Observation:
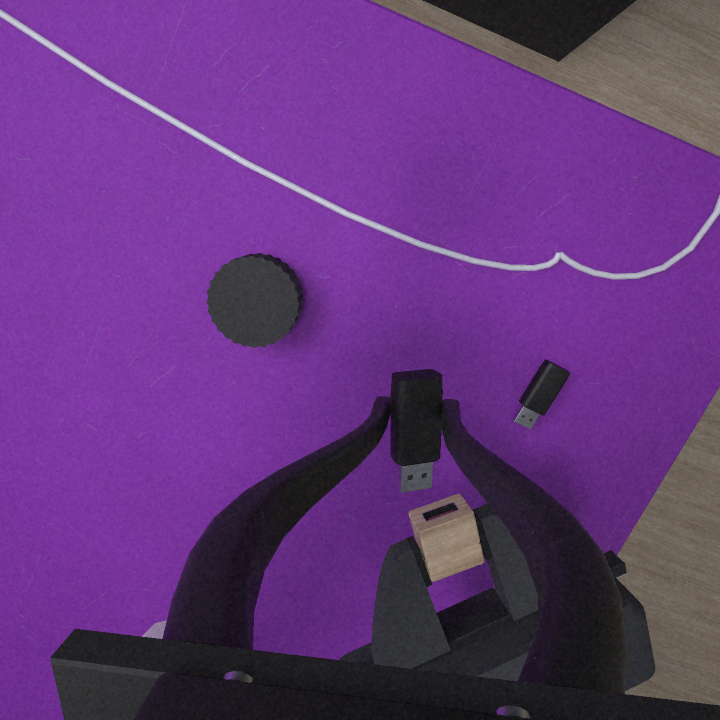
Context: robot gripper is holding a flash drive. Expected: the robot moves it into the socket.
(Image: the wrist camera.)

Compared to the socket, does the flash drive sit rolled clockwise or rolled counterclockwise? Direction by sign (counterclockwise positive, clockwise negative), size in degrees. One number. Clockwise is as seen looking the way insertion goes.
3
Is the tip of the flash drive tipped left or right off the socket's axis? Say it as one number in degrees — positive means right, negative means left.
-14
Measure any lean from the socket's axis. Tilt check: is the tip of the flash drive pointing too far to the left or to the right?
left
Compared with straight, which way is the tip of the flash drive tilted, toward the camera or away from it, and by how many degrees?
Toward the camera, 3°
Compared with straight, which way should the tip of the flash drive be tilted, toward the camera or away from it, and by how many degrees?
Away from the camera, 3°
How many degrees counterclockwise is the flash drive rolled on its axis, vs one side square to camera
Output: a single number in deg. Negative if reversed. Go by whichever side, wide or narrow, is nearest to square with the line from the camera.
21
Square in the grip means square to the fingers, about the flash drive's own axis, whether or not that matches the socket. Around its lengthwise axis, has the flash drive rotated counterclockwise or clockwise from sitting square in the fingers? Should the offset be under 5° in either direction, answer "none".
counterclockwise
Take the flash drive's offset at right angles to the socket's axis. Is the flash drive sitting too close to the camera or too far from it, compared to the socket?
Too far
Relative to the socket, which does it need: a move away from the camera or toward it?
toward
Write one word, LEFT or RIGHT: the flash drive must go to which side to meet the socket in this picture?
RIGHT
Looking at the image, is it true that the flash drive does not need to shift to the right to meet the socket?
No
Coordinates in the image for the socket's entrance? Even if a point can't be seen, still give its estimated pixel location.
[440, 511]
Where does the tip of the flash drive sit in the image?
[414, 487]
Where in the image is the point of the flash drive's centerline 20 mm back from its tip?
[415, 436]
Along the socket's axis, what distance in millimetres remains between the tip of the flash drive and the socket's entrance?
10.3 mm
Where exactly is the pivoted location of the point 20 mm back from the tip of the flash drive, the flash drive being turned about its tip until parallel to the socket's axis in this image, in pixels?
[402, 440]
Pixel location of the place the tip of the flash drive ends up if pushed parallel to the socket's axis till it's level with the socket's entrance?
[420, 510]
